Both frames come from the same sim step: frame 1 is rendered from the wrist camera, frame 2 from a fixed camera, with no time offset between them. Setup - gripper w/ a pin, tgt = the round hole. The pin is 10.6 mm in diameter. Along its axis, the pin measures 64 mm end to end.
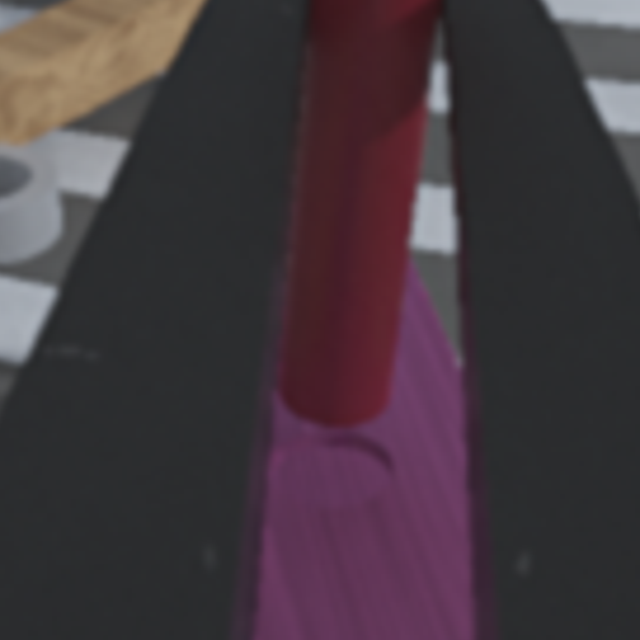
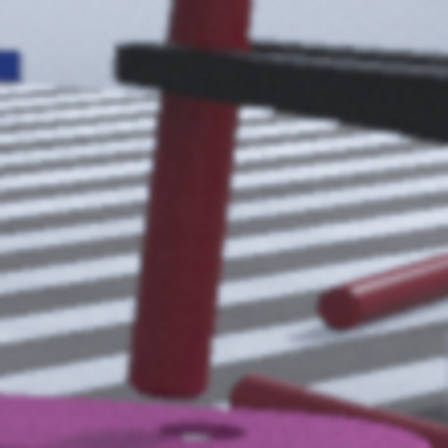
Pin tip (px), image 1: [332, 401]
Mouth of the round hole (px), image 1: [330, 467]
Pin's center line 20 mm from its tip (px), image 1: [351, 231]
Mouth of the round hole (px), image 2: [202, 431]
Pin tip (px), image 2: [165, 395]
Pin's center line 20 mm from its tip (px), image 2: [183, 240]
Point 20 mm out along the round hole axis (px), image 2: [204, 274]
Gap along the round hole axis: 3.9 mm
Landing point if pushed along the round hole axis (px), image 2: [164, 426]
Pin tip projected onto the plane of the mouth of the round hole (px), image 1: [332, 433]

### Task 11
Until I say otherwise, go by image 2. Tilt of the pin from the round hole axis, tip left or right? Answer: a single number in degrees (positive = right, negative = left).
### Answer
-6

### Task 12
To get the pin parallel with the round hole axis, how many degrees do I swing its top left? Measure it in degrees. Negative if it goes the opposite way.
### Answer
+6

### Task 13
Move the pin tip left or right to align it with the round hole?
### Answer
Right

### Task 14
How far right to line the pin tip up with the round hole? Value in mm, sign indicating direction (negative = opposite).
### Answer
+4.7

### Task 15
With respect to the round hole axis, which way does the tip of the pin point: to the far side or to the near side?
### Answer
Near side

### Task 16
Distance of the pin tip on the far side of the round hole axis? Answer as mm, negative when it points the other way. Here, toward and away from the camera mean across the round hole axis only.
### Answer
+2.1
